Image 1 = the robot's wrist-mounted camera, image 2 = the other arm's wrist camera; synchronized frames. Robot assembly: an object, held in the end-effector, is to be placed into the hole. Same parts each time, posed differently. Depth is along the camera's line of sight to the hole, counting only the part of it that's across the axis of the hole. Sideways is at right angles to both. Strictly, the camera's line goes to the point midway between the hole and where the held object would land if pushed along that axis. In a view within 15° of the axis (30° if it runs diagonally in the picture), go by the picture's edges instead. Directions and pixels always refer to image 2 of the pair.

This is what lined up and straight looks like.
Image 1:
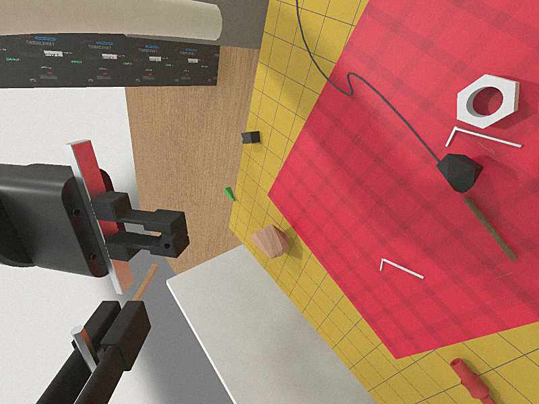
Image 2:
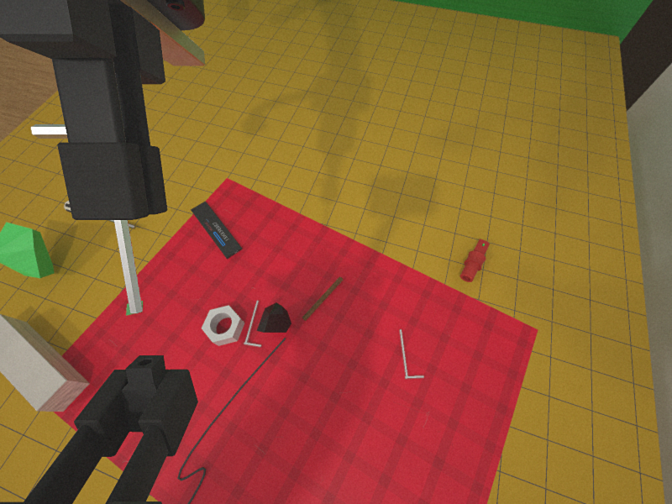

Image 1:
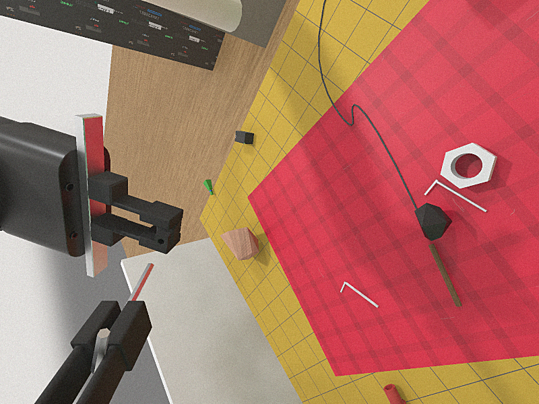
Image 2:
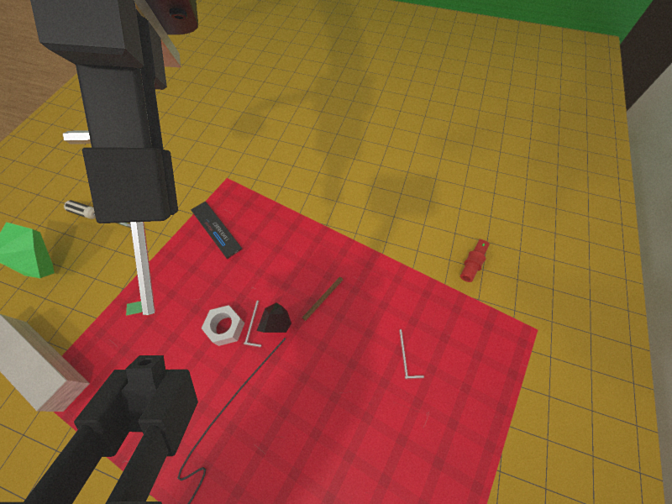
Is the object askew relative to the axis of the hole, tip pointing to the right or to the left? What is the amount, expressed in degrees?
left, 1°
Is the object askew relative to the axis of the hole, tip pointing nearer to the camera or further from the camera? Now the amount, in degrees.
nearer, 2°
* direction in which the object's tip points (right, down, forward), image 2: [0.00, 0.98, 0.21]
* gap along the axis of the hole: 17 mm

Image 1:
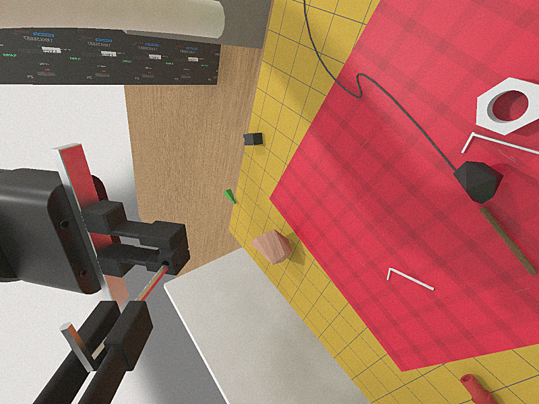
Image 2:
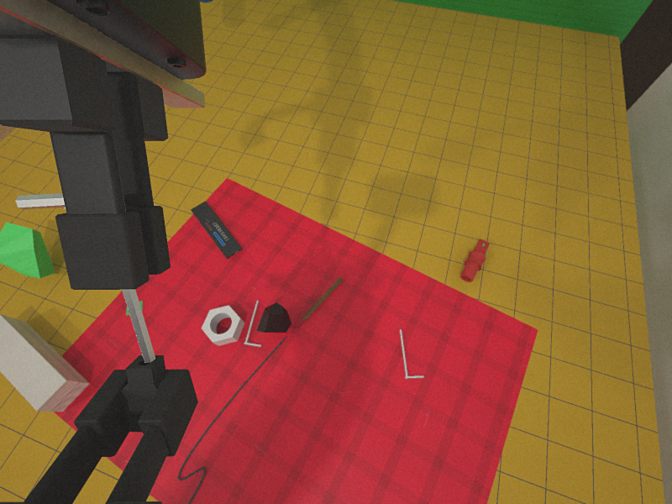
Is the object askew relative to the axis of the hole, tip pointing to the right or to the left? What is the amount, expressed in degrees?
right, 5°
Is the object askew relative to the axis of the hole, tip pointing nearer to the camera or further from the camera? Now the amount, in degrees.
further, 6°
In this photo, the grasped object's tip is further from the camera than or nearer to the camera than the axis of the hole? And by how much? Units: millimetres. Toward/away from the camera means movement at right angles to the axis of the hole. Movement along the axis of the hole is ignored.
nearer, 1 mm
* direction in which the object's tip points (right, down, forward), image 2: [0.02, 0.93, 0.38]
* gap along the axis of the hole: 1 mm

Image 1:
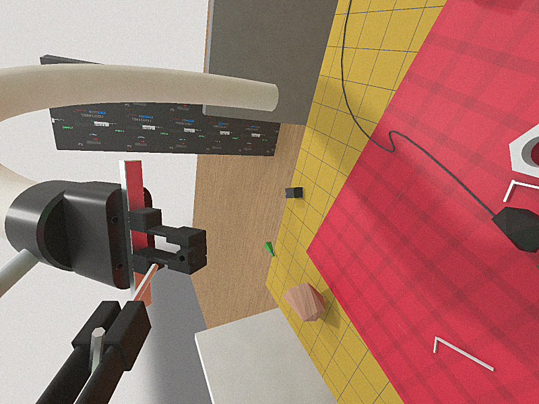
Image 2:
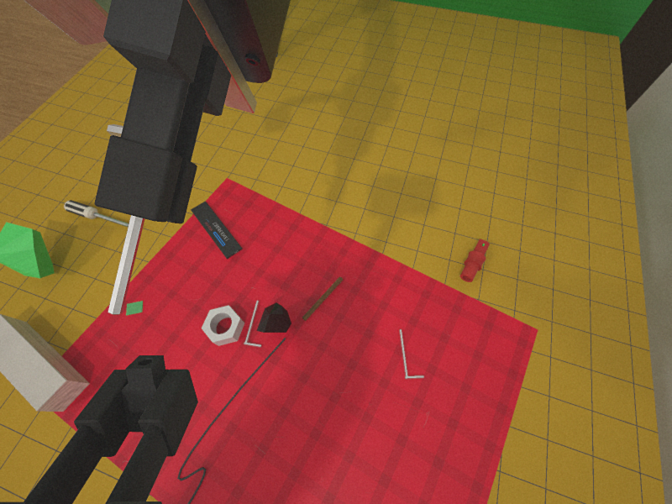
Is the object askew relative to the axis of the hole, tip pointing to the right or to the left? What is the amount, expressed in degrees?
left, 19°
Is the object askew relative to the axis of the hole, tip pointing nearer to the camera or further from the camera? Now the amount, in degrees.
nearer, 1°
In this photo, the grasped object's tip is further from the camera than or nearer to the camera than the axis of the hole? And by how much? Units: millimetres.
nearer, 1 mm
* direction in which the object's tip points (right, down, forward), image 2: [-0.25, 0.97, 0.04]
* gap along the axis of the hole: 19 mm

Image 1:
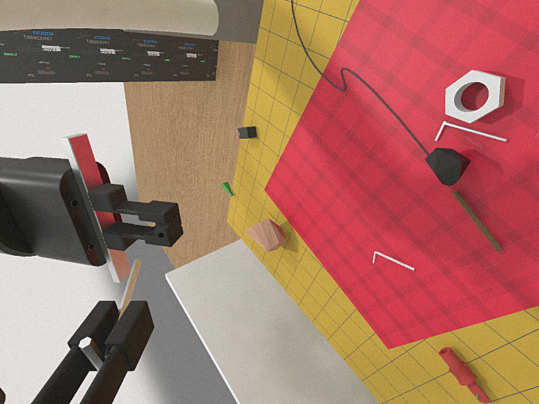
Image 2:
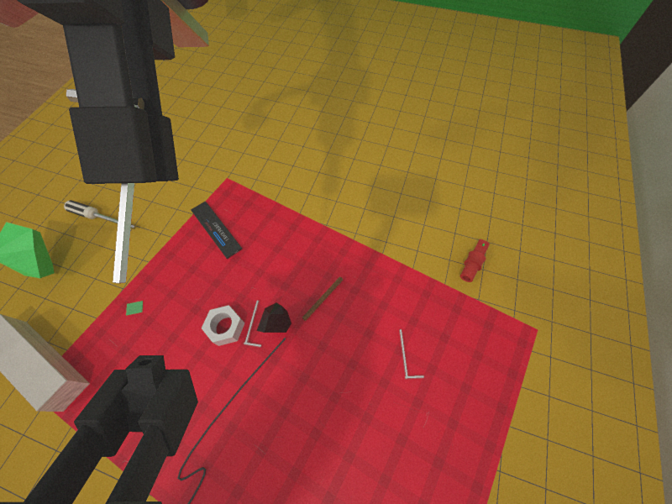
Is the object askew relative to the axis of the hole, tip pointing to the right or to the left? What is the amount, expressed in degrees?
left, 12°
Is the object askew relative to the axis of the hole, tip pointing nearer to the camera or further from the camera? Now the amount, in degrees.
nearer, 5°
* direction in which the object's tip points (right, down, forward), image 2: [-0.12, 0.99, 0.05]
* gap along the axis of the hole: 28 mm
